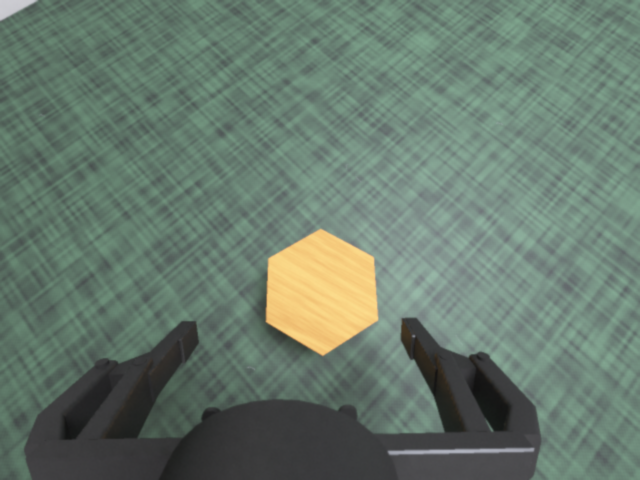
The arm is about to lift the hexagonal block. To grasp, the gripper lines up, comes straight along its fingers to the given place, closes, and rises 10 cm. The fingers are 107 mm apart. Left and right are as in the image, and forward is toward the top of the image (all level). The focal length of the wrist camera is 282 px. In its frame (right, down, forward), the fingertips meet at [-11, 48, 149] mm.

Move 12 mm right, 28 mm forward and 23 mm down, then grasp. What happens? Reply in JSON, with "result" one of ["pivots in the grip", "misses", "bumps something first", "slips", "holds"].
{"result": "misses"}

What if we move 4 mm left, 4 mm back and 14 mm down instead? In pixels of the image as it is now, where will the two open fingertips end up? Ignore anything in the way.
[200, 338] and [387, 335]

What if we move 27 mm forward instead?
[204, 280] and [396, 277]
